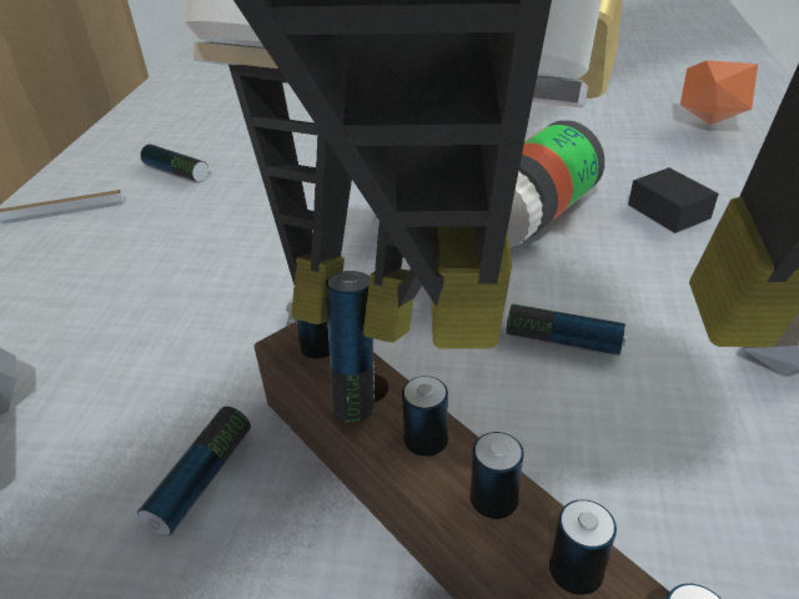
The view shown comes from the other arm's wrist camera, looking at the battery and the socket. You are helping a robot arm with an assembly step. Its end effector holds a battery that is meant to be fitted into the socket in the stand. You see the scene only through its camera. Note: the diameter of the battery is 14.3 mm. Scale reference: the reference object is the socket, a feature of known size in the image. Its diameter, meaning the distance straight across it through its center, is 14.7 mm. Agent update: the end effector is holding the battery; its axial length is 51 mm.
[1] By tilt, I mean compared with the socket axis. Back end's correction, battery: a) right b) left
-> b
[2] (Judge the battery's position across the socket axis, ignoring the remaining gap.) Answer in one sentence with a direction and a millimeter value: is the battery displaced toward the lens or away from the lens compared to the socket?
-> It is displaced 12.3 mm toward the lens.
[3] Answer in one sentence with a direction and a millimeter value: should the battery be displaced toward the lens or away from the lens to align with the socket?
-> It should be displaced 12.3 mm away from the lens.
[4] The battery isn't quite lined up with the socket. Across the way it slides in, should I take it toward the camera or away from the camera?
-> away
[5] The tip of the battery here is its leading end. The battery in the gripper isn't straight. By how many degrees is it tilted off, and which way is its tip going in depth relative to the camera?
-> 8°, tip toward the camera
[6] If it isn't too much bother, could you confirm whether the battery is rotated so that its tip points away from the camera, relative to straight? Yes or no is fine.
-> No
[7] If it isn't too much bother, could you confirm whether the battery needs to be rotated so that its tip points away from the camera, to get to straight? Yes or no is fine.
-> Yes
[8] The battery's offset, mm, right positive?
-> -6.1 mm
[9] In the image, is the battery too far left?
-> Yes
